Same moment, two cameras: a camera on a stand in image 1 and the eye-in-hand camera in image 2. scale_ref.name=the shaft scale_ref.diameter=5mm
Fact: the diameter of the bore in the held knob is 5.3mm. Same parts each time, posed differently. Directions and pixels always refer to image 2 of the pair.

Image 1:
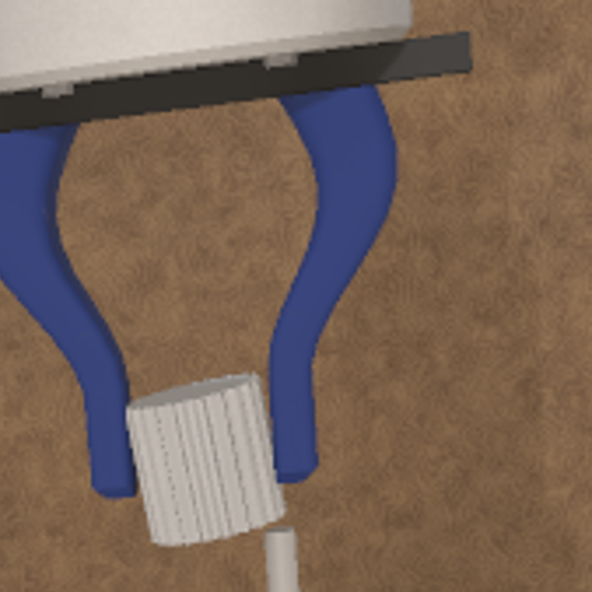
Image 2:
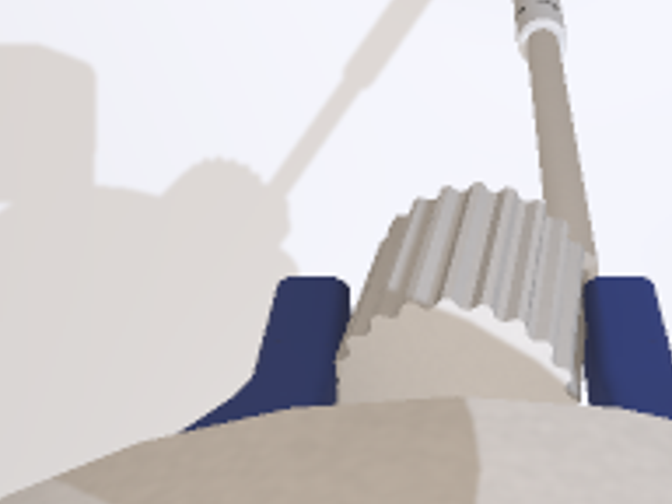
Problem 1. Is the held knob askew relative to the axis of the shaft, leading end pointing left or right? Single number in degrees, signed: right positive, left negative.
7.1
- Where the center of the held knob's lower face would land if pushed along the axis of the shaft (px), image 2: (482, 272)

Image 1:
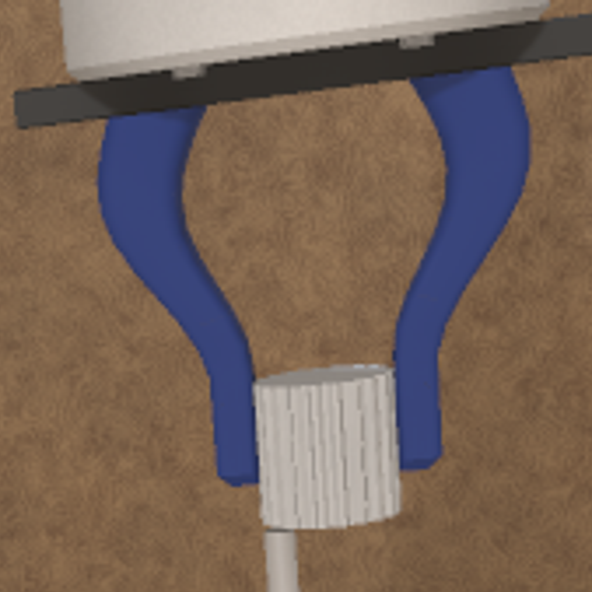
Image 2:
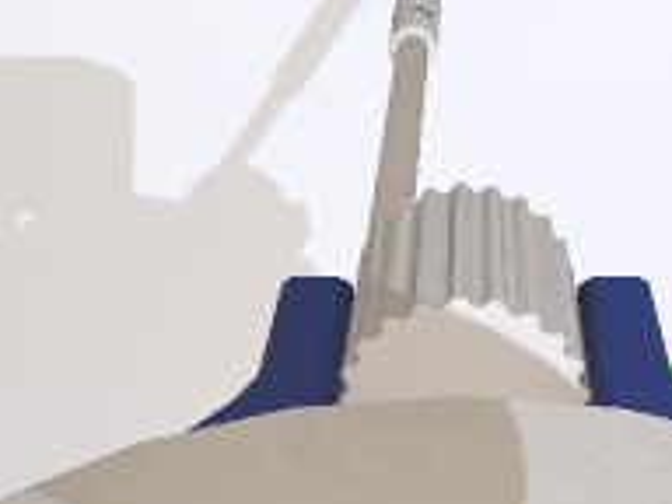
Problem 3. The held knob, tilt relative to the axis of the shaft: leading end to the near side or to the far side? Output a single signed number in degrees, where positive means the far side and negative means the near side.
0.0
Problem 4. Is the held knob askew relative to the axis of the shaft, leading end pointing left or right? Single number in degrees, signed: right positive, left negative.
0.0
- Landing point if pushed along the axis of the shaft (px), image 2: (465, 272)

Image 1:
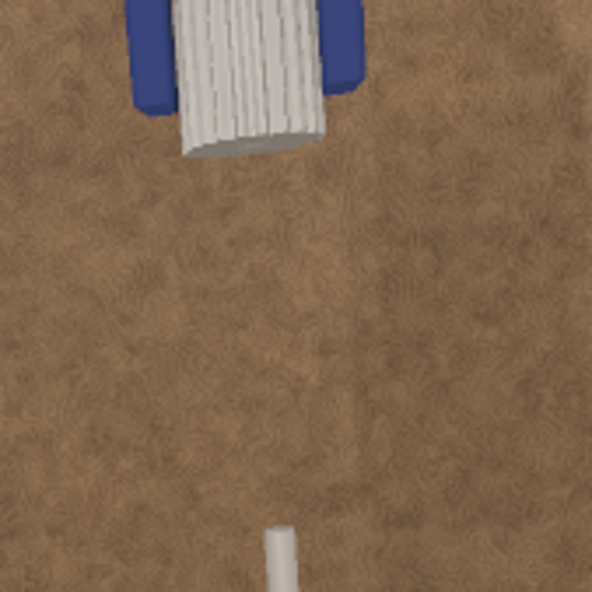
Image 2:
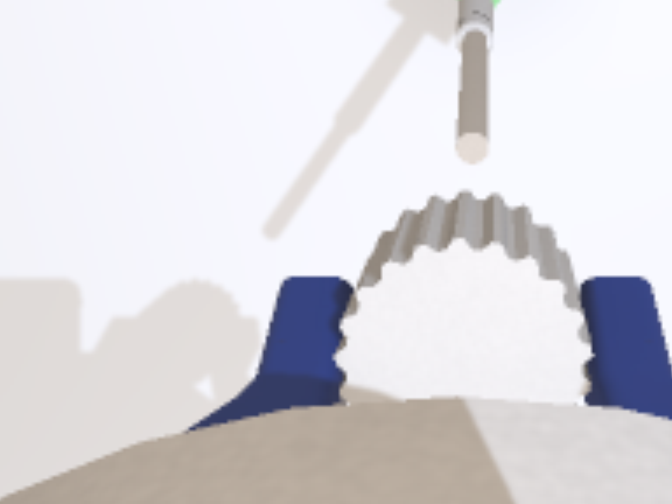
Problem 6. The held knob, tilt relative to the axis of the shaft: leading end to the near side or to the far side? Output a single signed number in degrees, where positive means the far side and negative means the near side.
9.0
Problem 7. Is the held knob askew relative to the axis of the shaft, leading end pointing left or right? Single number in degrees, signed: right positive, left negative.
0.8
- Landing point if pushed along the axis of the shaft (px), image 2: (473, 127)
